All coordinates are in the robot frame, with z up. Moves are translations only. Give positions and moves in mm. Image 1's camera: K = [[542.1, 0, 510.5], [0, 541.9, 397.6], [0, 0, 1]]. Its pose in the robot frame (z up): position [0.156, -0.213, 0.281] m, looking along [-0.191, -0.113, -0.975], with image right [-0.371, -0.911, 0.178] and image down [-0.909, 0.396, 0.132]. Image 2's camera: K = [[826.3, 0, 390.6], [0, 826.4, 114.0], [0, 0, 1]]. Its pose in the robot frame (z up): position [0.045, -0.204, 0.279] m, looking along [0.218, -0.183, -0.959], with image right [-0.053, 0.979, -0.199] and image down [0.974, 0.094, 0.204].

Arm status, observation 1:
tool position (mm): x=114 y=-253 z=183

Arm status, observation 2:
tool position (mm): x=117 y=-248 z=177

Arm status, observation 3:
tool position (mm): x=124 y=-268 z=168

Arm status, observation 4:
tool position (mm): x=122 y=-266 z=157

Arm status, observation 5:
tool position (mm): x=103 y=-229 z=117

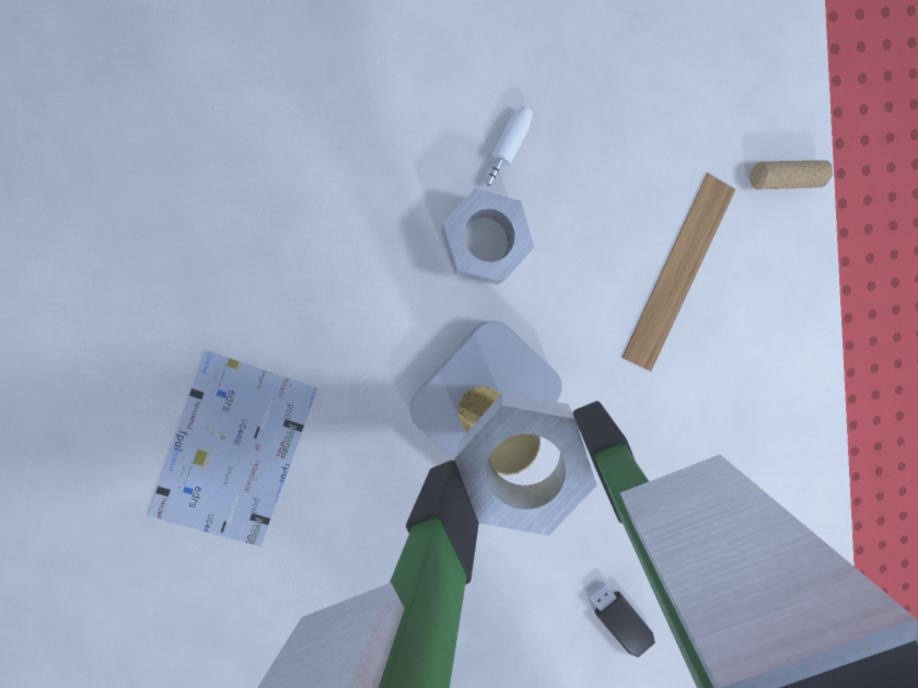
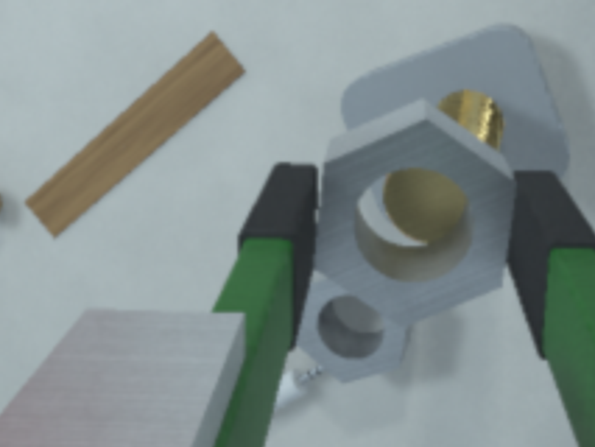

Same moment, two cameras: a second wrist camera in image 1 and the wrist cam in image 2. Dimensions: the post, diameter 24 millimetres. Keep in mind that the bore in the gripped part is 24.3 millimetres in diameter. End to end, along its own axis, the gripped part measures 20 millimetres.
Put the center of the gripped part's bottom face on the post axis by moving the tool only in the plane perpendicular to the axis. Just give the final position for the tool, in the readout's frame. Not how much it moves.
x=106 y=-226 z=117
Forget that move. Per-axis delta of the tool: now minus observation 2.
x=-14 y=19 z=-60
